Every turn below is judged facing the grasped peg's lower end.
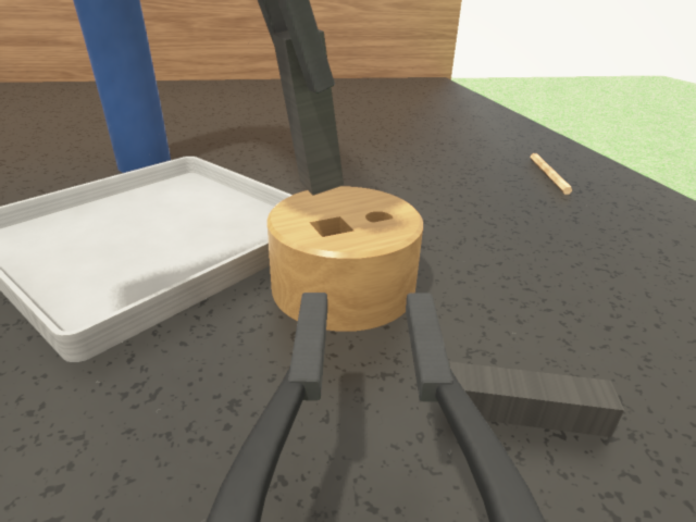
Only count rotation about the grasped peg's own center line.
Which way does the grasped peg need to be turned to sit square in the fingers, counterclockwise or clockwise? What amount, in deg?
1° clockwise
